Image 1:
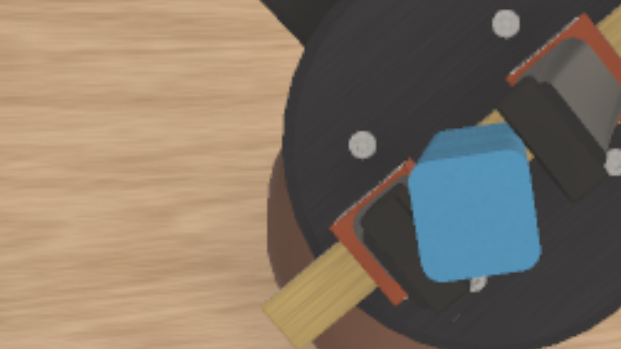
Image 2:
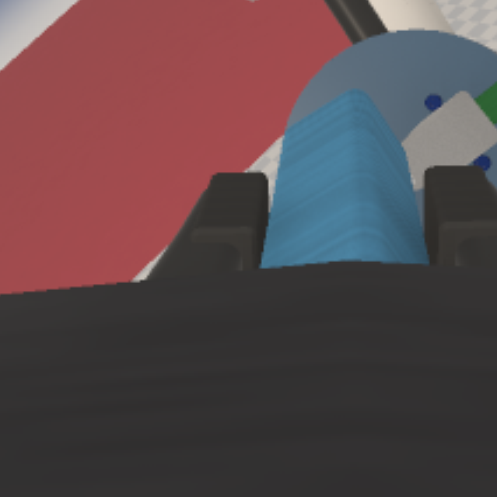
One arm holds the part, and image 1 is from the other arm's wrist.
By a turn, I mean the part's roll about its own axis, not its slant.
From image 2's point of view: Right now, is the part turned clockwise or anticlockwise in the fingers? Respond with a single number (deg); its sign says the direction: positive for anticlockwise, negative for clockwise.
31
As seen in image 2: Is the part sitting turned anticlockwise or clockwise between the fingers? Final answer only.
anticlockwise
